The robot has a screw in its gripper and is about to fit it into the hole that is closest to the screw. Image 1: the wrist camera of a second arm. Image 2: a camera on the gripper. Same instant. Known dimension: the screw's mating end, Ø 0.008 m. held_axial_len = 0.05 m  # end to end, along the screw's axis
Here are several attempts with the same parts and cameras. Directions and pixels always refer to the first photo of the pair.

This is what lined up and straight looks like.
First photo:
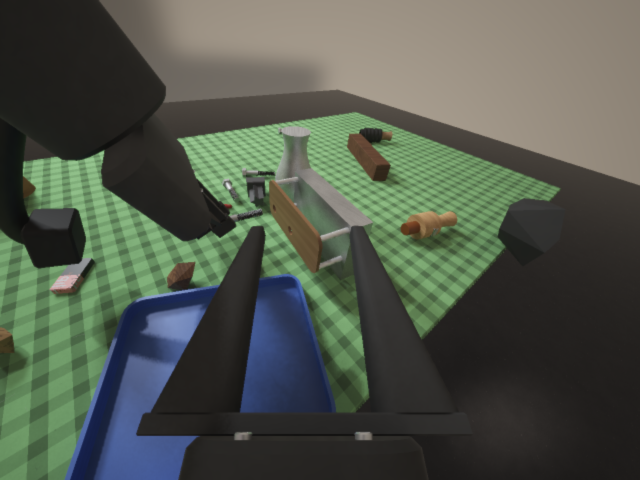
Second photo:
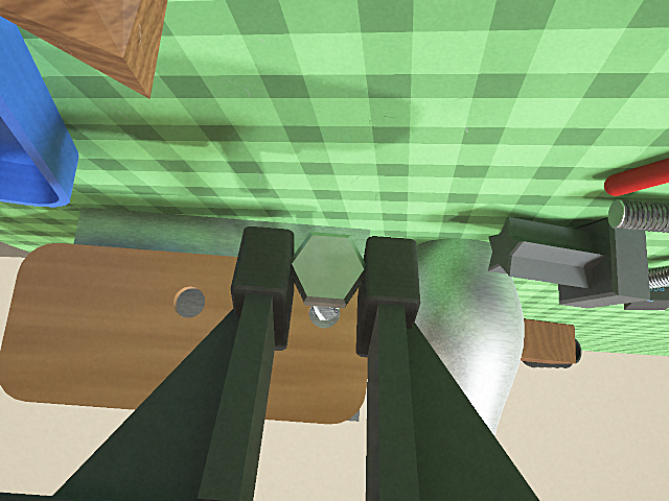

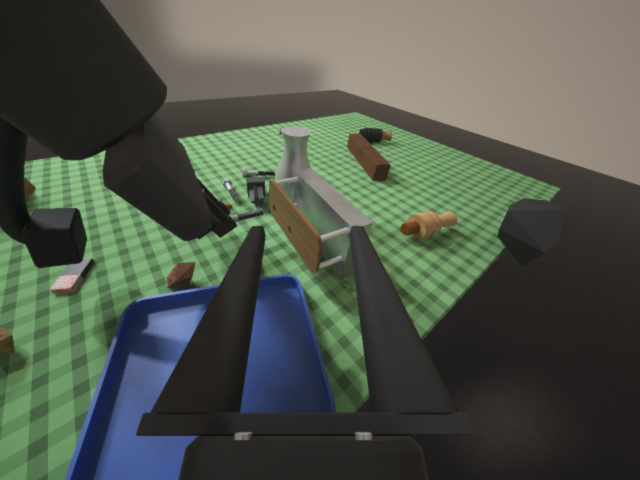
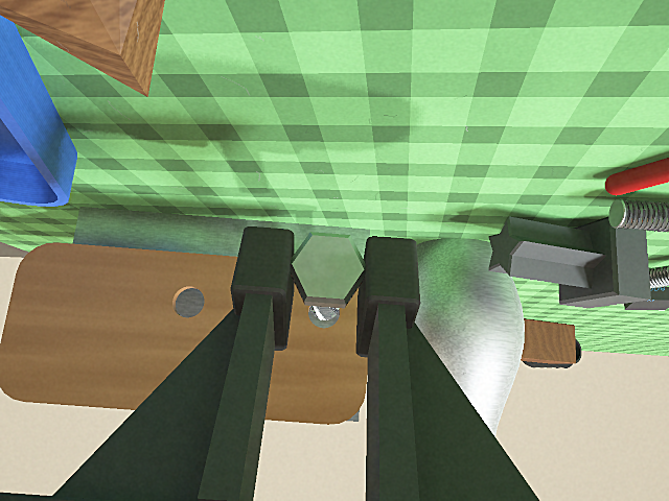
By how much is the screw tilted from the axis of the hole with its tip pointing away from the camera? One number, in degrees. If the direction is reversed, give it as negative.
0

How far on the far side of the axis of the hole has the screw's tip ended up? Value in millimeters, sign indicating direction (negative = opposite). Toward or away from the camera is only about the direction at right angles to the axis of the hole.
0.1

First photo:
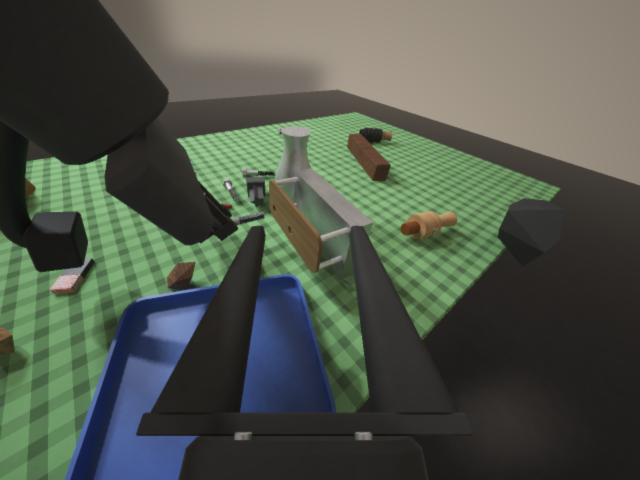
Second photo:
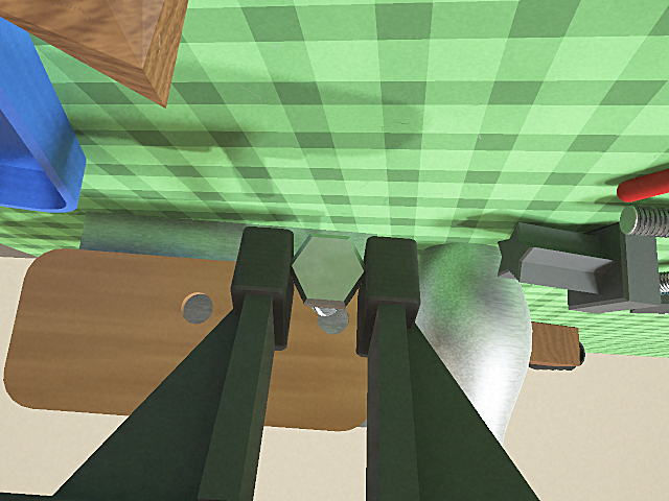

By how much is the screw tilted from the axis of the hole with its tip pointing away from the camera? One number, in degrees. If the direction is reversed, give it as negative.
1

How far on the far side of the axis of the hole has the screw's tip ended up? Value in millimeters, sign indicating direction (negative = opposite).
-0.4

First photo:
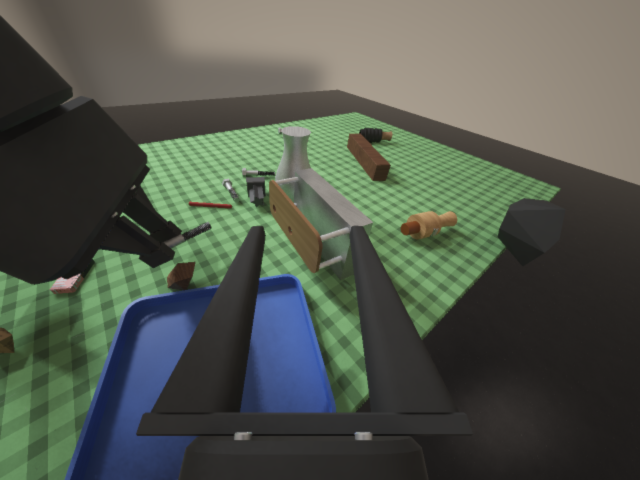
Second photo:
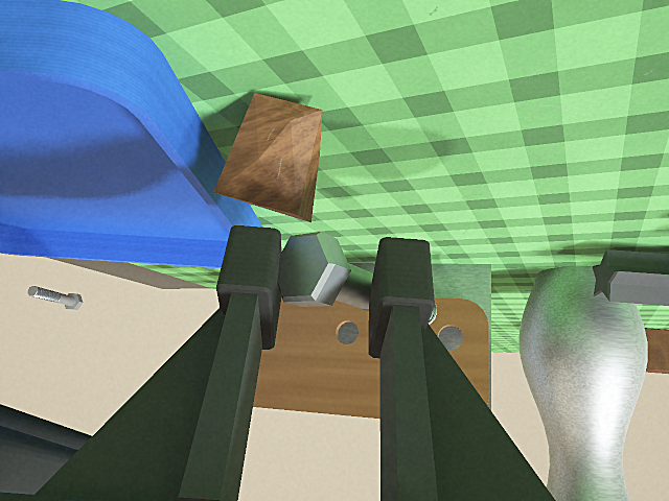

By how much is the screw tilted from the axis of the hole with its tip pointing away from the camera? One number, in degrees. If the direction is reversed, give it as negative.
15

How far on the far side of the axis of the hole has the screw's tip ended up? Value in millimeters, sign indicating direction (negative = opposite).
-1.8
